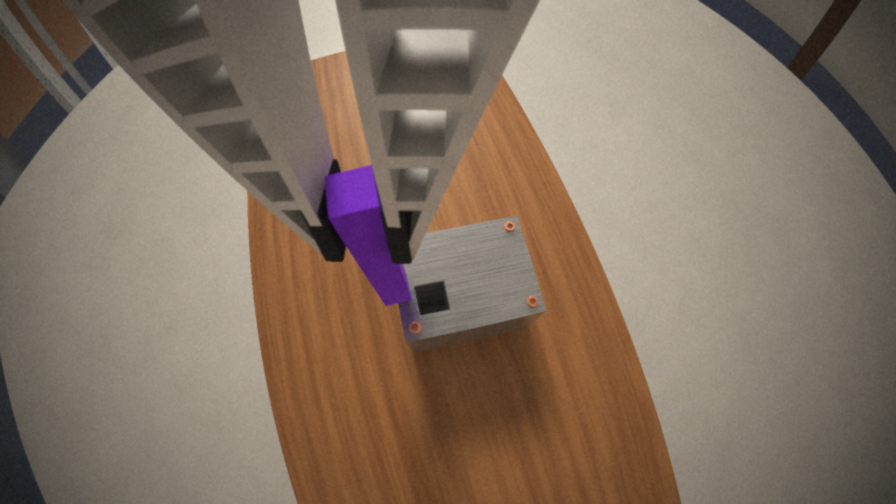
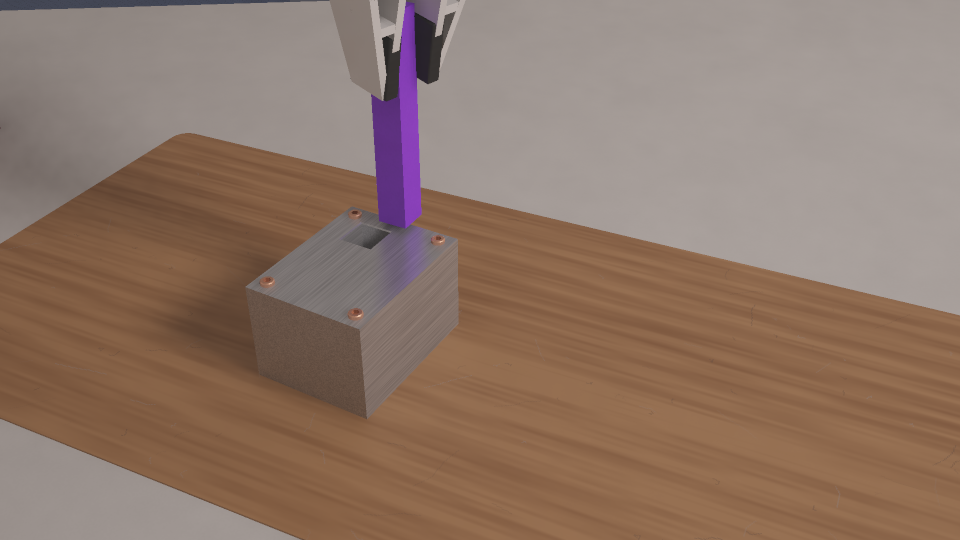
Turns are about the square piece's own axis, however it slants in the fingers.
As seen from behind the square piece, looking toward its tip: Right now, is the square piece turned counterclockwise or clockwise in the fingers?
counterclockwise
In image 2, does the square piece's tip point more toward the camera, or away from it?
away
